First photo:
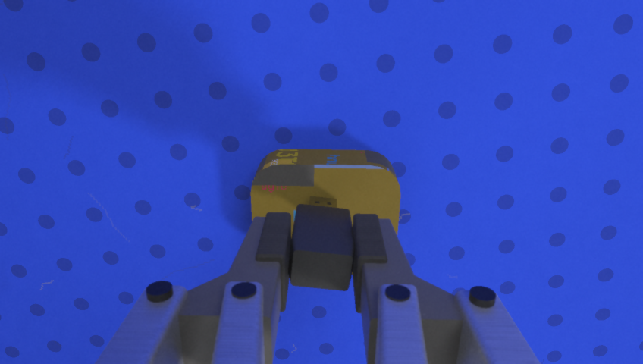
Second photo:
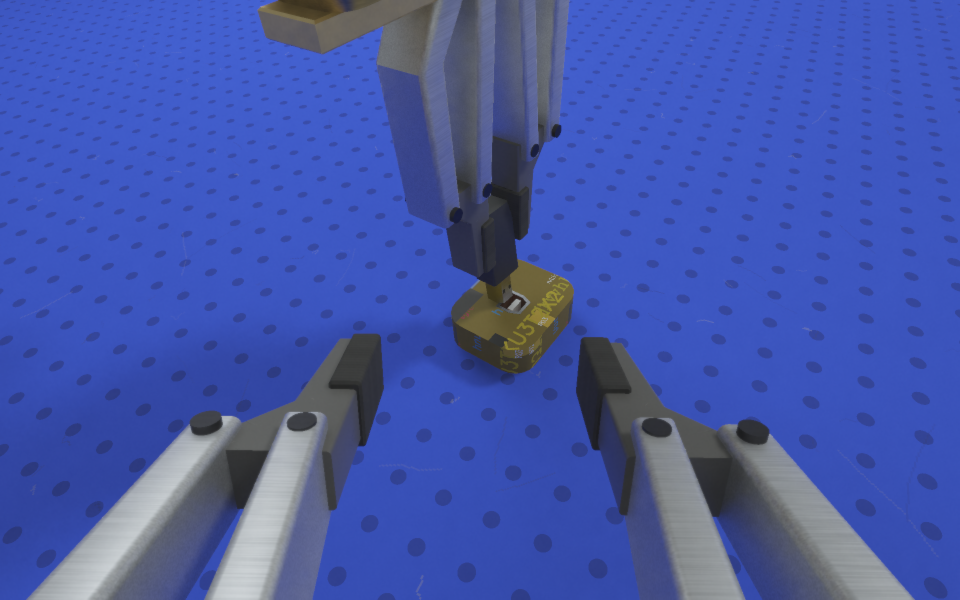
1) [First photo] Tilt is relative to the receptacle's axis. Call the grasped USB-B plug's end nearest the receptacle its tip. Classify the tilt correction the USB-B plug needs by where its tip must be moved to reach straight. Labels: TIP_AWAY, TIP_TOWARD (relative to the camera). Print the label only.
TIP_TOWARD
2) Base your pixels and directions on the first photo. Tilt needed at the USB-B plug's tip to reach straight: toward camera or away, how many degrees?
Toward, 6.9°
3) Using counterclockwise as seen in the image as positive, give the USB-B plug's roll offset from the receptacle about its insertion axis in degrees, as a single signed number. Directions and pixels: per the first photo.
-5.5
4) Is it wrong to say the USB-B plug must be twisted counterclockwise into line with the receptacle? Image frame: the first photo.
No
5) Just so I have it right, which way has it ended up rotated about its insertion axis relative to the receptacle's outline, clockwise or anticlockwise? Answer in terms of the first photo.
Clockwise
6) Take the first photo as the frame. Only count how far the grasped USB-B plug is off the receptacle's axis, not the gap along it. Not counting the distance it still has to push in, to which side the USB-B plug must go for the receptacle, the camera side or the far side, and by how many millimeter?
To the far side, 6 mm.
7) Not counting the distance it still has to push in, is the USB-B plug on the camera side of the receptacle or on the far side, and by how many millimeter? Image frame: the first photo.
On the camera side, 6 mm.
